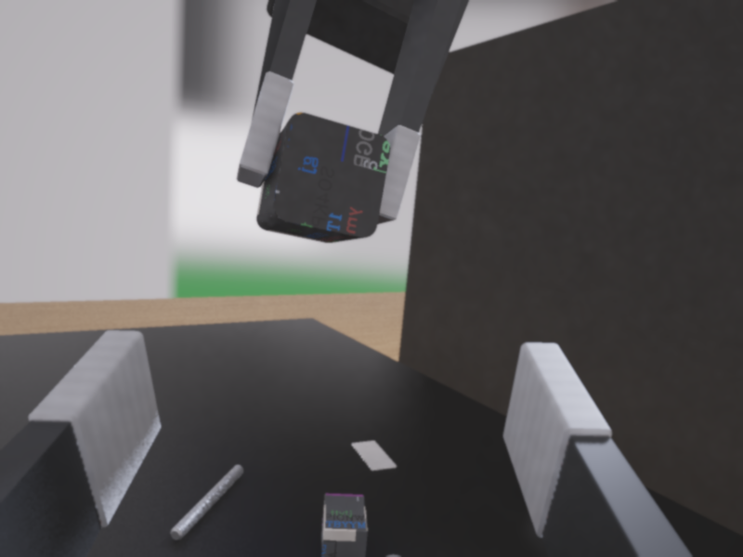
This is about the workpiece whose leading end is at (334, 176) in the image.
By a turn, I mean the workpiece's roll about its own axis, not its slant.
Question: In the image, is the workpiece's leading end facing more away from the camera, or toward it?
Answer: toward

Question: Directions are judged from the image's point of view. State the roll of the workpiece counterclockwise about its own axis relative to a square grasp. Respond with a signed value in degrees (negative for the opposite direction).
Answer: 6

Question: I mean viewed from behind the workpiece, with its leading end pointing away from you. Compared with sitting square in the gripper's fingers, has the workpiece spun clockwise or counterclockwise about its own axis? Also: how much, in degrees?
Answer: clockwise, 6°

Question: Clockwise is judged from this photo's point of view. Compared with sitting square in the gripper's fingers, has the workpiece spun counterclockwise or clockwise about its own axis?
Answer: counterclockwise
